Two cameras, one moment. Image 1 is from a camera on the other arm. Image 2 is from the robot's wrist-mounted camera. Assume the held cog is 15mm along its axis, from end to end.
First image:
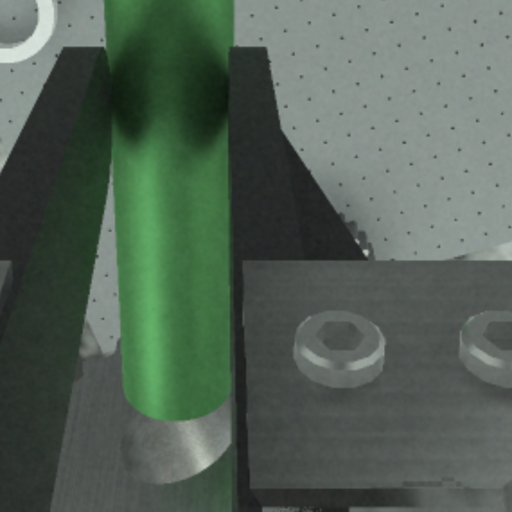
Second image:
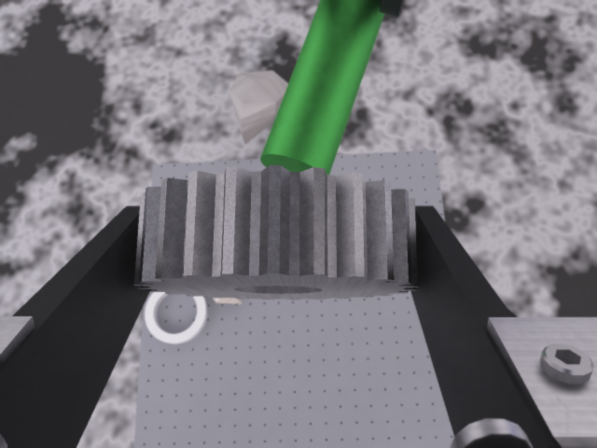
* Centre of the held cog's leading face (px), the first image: (178, 432)
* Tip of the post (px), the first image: (177, 382)
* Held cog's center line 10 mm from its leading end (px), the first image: (205, 489)
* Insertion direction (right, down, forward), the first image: [0.00, -0.92, -0.40]
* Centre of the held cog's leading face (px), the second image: (279, 209)
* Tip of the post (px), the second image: (293, 170)
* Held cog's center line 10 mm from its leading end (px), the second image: (278, 263)
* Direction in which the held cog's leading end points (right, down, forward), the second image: [0.00, -0.98, 0.21]
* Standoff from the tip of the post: 7.8 mm
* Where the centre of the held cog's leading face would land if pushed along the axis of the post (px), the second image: (293, 170)
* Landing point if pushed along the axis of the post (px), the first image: (177, 382)
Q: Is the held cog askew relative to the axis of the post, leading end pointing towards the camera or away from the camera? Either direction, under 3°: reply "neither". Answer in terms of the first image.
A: neither
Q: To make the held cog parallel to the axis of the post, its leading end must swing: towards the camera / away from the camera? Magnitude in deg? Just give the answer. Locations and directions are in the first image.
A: 0°
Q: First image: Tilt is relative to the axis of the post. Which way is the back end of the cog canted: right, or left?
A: It's canted right.
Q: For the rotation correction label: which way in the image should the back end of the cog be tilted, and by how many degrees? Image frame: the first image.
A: Left, 19°
